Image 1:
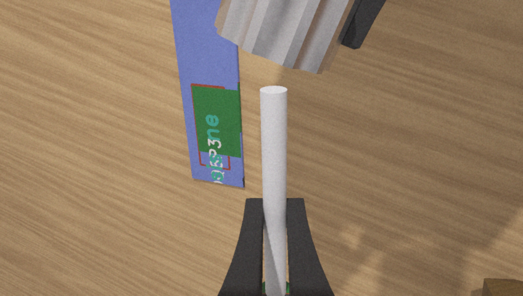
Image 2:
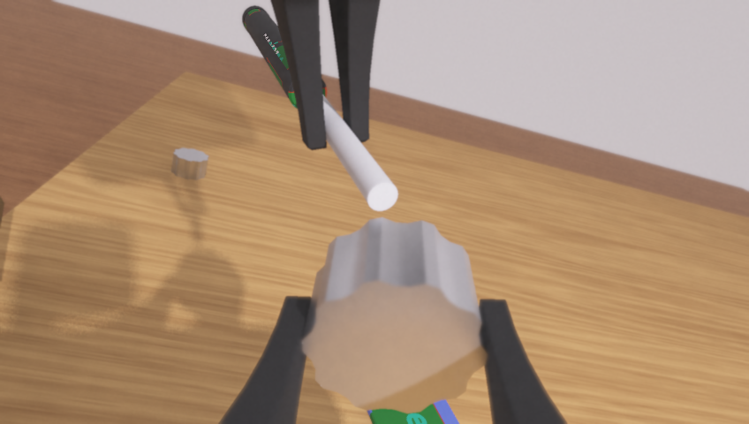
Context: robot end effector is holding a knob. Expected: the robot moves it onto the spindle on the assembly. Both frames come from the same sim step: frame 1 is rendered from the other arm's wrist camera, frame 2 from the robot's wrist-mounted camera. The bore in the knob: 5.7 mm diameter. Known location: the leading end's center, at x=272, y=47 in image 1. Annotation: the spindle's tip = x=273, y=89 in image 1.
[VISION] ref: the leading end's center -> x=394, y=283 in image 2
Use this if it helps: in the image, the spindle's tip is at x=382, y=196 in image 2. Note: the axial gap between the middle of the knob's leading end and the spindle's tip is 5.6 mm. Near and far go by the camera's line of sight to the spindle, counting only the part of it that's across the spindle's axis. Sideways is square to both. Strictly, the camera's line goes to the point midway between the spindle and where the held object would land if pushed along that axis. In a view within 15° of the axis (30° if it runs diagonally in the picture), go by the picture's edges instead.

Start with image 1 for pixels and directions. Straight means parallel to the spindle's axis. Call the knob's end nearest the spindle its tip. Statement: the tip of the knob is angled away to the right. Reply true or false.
false
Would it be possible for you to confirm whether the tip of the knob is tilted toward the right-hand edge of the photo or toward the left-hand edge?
It is tilted toward the left-hand edge.
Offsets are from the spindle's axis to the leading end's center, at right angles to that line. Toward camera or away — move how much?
14.8 mm toward the camera.
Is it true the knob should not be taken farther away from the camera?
Yes
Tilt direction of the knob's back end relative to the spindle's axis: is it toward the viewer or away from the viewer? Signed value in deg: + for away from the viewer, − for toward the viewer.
-1.4
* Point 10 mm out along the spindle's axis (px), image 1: x=272, y=37
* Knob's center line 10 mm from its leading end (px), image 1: x=288, y=3
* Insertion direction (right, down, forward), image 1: [0.03, 0.90, 0.43]
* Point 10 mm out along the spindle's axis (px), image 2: x=405, y=227
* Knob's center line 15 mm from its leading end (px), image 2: x=394, y=345
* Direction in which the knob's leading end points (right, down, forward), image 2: [0.04, -0.52, 0.85]
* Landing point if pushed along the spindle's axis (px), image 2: x=384, y=265
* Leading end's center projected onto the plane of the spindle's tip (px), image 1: x=272, y=71
